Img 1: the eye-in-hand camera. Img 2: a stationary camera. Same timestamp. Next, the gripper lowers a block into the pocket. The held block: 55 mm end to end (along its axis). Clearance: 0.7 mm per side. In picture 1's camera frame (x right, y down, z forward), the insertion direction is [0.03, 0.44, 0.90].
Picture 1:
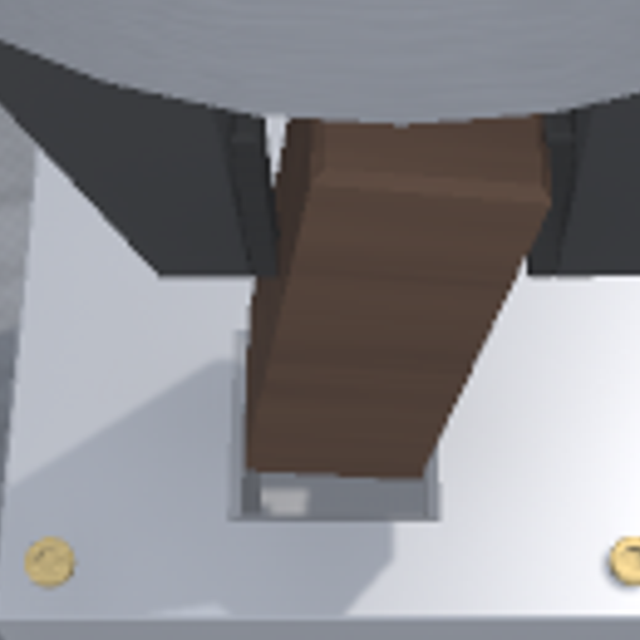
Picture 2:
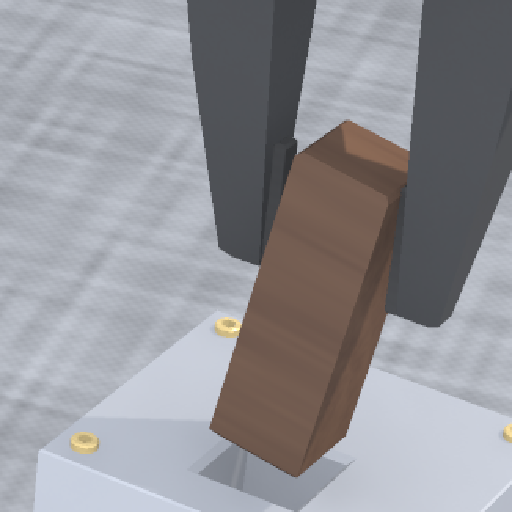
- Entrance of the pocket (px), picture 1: [334, 423]
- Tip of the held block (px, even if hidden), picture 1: [331, 398]
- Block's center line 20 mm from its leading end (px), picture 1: [361, 306]
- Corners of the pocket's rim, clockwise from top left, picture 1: [246, 340], [424, 339], [427, 509], [240, 510]
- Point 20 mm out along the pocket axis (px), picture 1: [326, 339]
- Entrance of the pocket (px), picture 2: [272, 464]
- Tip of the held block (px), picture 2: [276, 436]
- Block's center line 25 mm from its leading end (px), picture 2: [316, 313]
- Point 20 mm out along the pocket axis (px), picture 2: [284, 360]
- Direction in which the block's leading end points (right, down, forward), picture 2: [-0.25, 0.81, 0.54]
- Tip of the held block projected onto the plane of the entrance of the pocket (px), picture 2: [273, 462]
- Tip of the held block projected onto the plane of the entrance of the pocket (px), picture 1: [333, 417]
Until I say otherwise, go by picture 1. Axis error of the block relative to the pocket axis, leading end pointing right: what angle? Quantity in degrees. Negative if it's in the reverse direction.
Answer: -10
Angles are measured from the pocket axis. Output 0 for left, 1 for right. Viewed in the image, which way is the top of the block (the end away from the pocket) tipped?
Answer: 1
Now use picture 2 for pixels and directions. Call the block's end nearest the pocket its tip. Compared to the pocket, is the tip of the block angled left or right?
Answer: Left.
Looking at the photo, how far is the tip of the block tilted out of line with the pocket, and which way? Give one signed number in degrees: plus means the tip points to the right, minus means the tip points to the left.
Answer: -9°
